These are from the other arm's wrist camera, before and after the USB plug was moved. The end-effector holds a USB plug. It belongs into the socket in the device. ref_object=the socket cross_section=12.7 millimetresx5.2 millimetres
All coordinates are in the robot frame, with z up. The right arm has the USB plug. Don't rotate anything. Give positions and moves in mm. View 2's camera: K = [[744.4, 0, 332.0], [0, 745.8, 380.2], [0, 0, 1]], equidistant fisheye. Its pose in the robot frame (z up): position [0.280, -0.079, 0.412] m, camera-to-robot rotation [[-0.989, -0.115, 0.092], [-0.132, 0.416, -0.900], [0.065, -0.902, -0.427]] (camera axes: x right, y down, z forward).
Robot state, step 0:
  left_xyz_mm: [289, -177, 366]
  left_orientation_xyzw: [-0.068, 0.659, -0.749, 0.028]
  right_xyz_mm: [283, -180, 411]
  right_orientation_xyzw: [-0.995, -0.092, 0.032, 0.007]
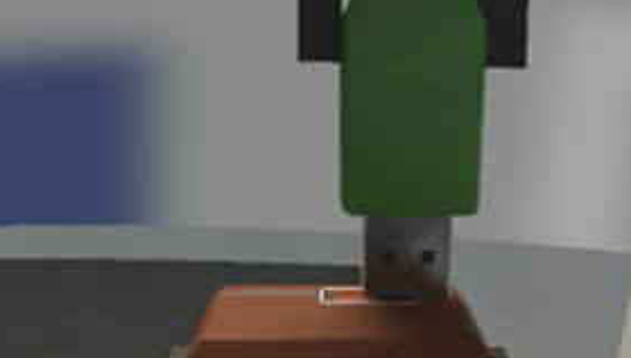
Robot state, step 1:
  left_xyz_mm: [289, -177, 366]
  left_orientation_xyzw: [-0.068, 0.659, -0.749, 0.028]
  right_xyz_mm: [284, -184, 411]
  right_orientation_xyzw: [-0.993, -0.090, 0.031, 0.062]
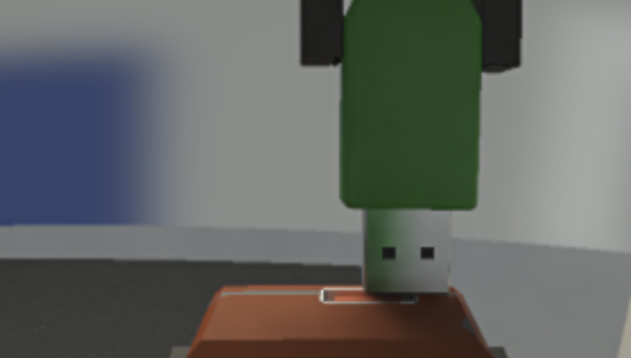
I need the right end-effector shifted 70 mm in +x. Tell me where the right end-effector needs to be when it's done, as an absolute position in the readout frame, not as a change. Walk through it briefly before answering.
Now at [284, -184, 411]
Move by [70, 0, 0]
x: 284 + 70 = 354
y: -184 + 0 = -184
z: 411 + 0 = 411
Final answer: [354, -184, 411]
